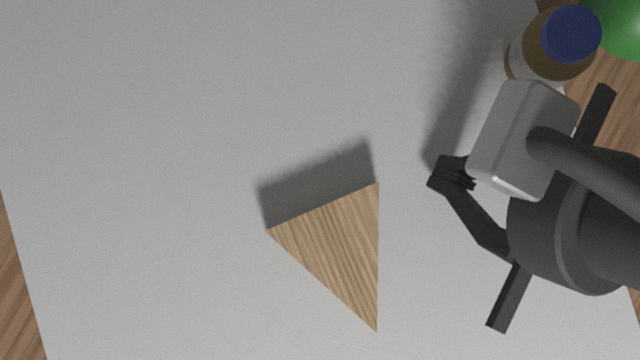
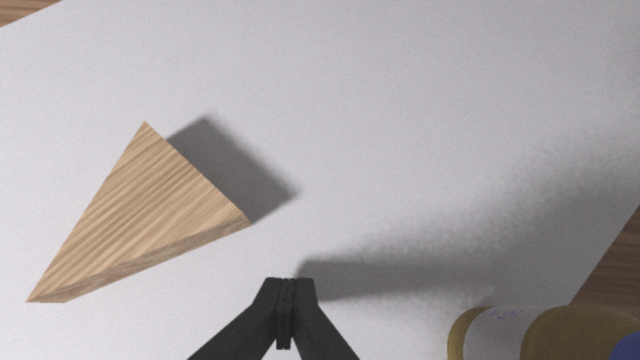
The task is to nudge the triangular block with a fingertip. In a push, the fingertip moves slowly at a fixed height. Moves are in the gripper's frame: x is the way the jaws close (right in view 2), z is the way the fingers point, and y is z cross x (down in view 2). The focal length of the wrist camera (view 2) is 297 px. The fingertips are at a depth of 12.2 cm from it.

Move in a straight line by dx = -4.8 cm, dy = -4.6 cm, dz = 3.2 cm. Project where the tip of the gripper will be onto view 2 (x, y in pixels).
[196, 168]

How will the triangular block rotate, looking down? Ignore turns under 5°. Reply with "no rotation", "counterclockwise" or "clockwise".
counterclockwise
